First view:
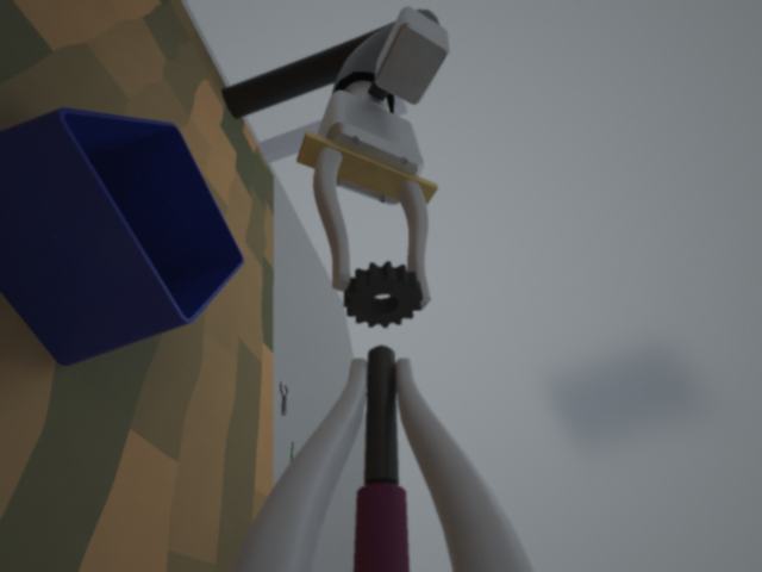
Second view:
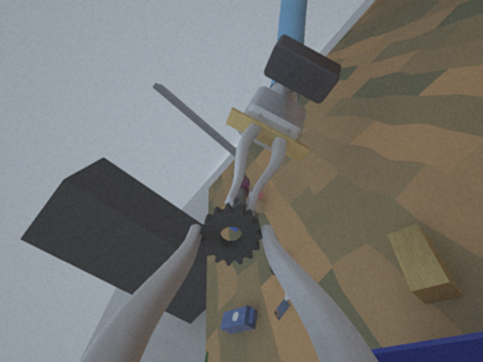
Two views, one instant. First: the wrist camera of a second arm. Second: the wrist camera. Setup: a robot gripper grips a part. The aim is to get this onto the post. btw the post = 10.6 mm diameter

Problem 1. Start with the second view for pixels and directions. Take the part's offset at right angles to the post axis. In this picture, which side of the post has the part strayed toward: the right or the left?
It has strayed toward the left.

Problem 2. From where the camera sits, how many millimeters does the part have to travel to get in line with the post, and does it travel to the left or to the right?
2.2 mm, to the right

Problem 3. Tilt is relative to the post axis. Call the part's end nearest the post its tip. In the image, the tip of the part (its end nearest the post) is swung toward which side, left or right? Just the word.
left

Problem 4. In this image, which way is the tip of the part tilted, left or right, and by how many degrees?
Left, 5 degrees

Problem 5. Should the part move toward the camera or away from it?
toward

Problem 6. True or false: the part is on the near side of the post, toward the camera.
False
